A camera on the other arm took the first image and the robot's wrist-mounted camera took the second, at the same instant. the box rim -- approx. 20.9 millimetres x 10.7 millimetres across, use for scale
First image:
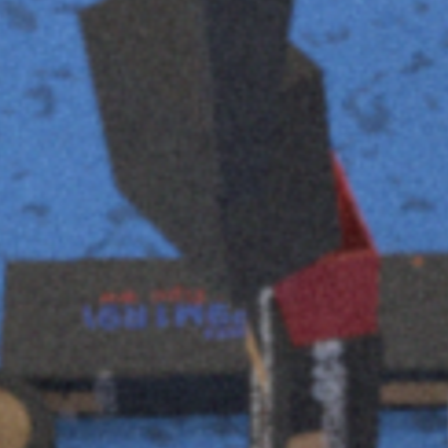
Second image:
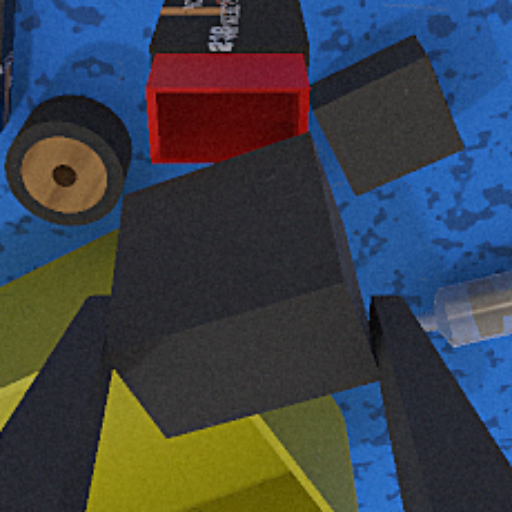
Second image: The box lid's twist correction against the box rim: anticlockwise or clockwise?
The twist correction is clockwise.
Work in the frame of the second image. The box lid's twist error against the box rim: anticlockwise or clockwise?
The twist error is anticlockwise.
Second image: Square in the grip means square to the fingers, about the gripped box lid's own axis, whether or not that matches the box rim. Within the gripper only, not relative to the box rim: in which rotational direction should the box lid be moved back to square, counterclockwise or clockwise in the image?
Clockwise
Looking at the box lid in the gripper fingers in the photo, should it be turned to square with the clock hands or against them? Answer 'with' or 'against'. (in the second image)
with
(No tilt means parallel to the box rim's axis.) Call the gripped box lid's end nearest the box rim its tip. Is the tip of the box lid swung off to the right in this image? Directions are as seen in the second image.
No.
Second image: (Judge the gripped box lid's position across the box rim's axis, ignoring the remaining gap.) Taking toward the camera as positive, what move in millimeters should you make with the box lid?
11.5 mm
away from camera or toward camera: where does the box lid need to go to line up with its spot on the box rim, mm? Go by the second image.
toward camera, 11.5 mm
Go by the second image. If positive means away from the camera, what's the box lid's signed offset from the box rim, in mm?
+11.5 mm
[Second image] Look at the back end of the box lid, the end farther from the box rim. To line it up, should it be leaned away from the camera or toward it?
Toward it
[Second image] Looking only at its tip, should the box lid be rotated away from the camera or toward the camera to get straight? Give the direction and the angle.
Away from the camera, 6.5°
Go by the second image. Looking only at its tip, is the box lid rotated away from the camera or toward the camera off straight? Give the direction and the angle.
Toward the camera, 6.5°
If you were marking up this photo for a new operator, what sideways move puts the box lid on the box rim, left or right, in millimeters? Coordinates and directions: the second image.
Left, 1.4 mm
